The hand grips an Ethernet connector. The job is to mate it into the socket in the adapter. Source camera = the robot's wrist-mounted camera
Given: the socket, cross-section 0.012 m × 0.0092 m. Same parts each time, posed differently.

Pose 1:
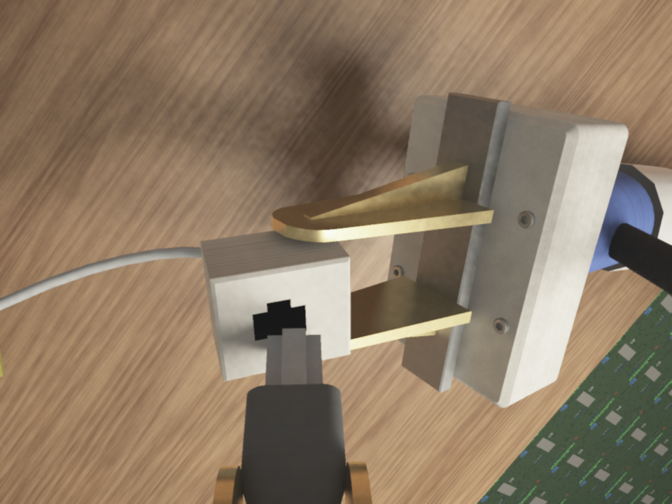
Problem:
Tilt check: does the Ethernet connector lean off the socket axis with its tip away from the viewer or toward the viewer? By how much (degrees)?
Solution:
toward, 11 degrees
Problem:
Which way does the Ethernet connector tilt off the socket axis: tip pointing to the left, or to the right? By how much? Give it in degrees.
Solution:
right, 18 degrees
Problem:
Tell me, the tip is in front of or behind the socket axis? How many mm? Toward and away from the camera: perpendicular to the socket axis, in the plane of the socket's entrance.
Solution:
behind, 4.6 mm
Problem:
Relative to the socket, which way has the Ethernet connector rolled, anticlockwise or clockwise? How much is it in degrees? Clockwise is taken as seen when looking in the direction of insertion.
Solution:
0 degrees

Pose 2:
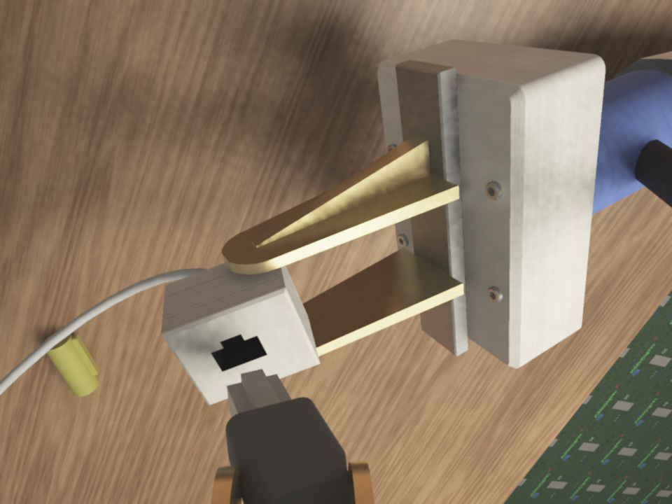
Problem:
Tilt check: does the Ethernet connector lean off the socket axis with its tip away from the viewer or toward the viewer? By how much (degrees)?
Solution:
away, 12 degrees
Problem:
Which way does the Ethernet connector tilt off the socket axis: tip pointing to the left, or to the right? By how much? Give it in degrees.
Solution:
left, 11 degrees
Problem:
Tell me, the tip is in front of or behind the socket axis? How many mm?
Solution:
behind, 1.2 mm
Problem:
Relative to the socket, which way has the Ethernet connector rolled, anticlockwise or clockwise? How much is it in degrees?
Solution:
clockwise, 20 degrees

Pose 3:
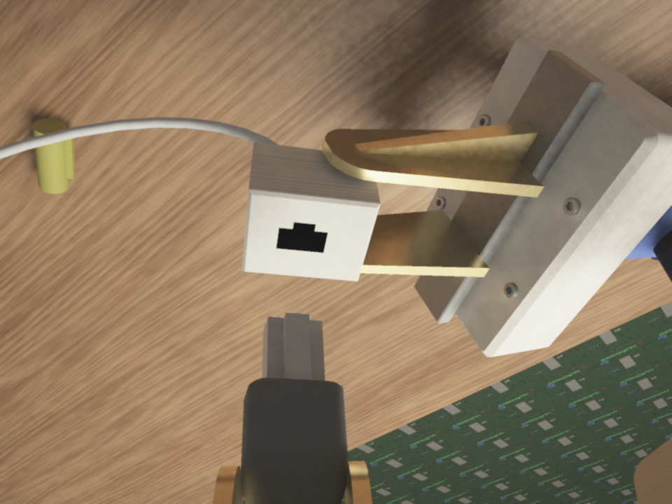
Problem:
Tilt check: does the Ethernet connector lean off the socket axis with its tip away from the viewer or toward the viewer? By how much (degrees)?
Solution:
toward, 10 degrees
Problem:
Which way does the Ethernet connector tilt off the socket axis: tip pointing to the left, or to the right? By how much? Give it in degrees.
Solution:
left, 1 degree
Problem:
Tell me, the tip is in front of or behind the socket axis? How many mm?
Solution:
behind, 1.9 mm
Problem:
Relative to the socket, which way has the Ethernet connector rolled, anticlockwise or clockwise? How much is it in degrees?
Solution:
clockwise, 4 degrees

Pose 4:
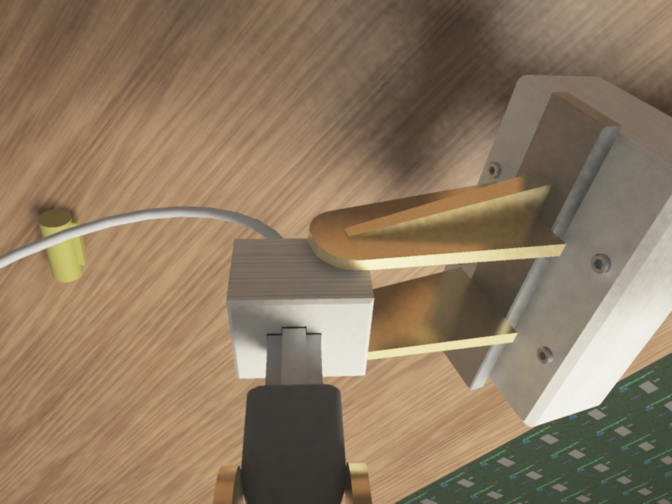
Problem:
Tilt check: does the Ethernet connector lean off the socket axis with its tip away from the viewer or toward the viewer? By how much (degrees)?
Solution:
0 degrees
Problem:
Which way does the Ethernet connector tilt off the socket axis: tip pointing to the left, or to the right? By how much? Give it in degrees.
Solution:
0 degrees
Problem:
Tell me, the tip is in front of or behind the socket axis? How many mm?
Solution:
0.0 mm
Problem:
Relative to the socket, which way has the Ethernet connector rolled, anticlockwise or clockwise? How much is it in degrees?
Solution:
0 degrees

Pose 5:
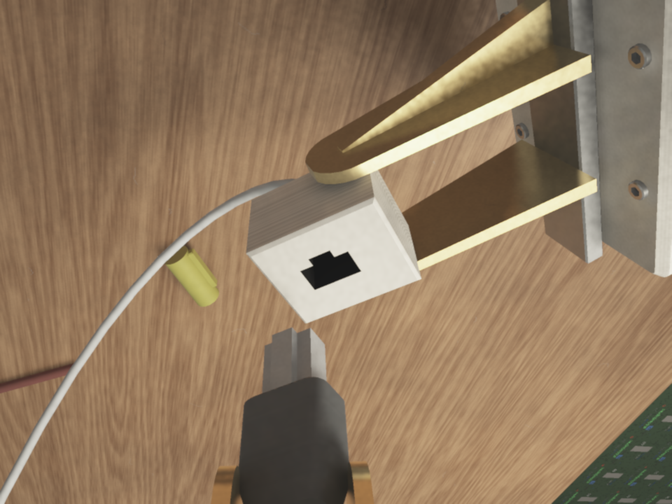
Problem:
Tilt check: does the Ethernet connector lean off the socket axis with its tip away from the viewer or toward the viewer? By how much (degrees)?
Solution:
0 degrees
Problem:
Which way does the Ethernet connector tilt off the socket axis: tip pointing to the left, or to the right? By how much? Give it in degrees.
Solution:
0 degrees
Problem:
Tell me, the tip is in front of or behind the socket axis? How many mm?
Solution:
behind, 11.7 mm
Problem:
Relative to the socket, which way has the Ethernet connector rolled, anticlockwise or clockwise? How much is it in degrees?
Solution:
0 degrees

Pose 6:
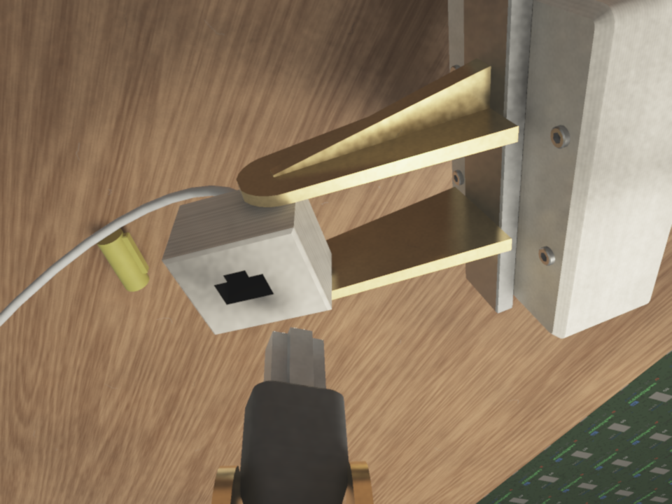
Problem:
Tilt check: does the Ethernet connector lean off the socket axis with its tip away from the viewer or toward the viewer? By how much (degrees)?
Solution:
away, 1 degree
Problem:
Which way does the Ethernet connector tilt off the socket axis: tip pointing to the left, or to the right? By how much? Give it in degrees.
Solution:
left, 2 degrees
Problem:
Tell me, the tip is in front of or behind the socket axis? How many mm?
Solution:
behind, 4.8 mm
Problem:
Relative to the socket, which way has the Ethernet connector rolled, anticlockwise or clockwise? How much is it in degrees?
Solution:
clockwise, 36 degrees

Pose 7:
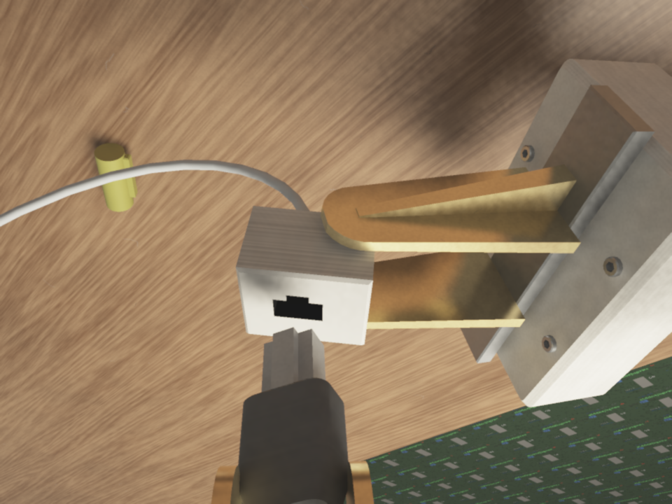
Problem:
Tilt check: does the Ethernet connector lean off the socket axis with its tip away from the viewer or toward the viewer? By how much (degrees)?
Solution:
away, 8 degrees
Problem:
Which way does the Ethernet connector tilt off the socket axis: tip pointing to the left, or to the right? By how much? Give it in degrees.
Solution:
left, 8 degrees
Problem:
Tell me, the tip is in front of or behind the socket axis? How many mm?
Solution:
in front, 2.9 mm
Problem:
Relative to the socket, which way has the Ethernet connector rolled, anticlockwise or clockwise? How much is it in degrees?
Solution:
anticlockwise, 25 degrees

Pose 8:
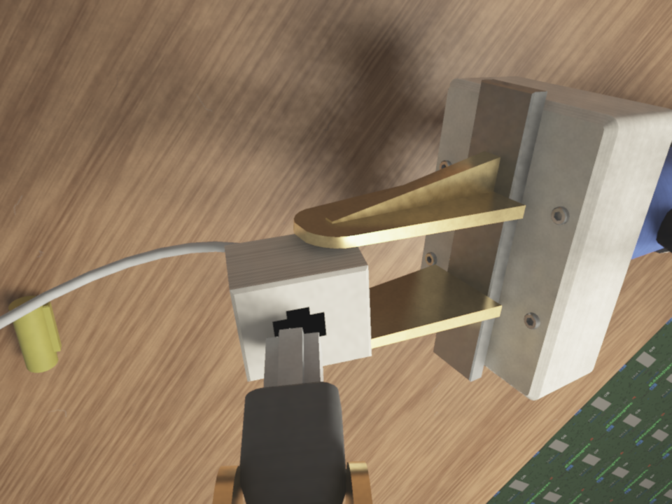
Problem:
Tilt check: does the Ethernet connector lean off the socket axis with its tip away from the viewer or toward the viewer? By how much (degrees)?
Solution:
toward, 9 degrees
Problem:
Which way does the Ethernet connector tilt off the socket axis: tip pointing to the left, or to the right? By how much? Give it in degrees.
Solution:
right, 12 degrees
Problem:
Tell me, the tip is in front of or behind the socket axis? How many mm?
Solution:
behind, 0.5 mm
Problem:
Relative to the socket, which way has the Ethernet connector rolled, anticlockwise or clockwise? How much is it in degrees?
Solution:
anticlockwise, 4 degrees
